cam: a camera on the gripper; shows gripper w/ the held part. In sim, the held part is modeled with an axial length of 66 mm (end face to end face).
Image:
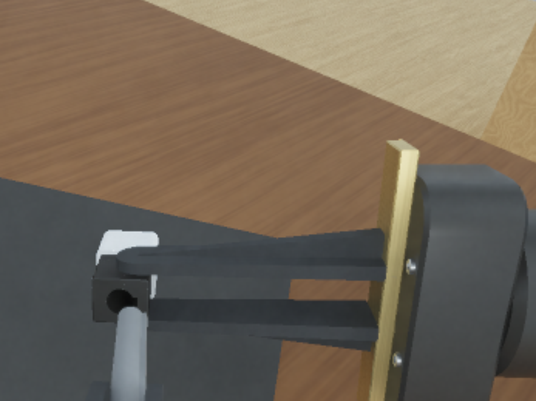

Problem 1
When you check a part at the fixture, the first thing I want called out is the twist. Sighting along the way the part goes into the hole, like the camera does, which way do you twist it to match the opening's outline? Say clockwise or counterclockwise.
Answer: clockwise
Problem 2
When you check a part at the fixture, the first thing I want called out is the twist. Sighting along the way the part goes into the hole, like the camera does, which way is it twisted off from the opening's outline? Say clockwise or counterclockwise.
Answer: counterclockwise
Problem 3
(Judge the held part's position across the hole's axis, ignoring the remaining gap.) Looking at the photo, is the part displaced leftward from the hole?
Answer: No
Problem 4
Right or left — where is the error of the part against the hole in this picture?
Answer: Right
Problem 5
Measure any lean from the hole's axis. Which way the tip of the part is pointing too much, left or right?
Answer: It points too much to the left.
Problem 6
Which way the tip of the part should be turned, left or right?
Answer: It should be turned to the right.
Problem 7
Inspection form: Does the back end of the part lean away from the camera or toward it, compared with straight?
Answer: The back end leans 1.8° away from the camera.
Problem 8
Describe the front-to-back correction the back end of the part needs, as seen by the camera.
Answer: Leaning toward the camera
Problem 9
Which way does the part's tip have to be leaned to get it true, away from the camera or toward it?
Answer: Away
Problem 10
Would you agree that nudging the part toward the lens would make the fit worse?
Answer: No
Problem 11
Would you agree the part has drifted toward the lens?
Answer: No
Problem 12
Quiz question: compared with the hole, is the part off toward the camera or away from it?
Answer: Away from it
